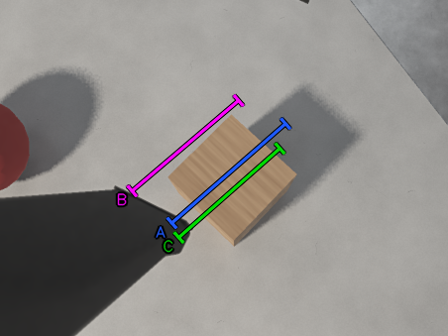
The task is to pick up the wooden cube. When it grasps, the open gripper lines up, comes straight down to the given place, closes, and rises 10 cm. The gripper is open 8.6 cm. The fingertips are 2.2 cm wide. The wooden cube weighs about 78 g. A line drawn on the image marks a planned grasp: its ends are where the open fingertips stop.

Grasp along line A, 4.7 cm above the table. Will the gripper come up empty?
No.
